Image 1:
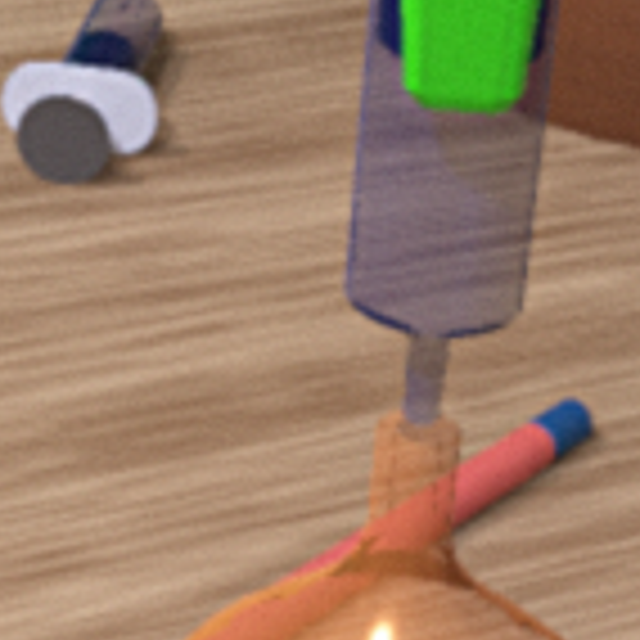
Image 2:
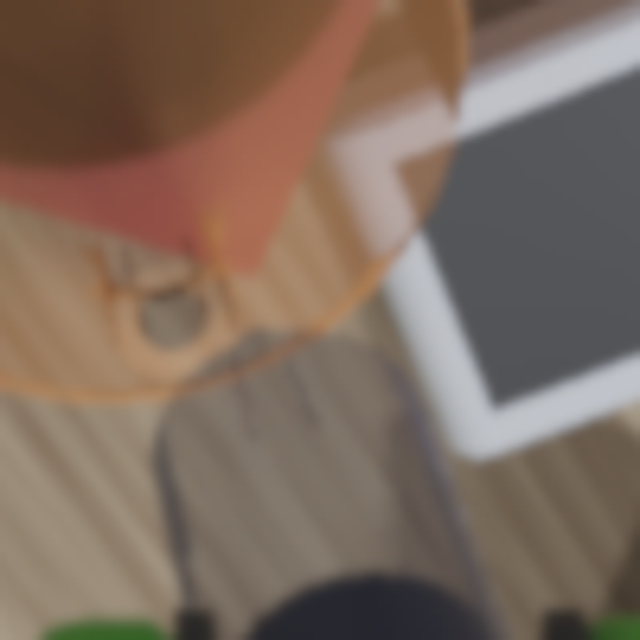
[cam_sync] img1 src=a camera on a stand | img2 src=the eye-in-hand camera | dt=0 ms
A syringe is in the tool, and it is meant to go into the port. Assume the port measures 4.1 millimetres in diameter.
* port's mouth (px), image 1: [419, 430]
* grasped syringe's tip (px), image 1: [420, 416]
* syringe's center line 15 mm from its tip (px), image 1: [437, 260]
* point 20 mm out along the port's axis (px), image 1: [440, 223]
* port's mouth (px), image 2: [173, 320]
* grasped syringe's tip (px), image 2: [259, 350]
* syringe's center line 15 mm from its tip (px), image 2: [299, 482]
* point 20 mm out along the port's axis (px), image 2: [215, 495]
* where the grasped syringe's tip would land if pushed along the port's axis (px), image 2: [250, 319]
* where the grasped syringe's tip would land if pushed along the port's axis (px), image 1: [416, 455]
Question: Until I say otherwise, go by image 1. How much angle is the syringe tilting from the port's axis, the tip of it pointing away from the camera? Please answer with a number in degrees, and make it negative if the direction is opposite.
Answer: 0
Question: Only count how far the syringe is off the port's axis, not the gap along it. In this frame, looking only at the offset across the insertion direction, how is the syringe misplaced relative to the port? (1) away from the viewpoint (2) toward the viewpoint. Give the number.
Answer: 2
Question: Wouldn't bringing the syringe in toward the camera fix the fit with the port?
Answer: No
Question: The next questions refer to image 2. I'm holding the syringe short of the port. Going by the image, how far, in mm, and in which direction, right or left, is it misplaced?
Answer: 4 mm, right
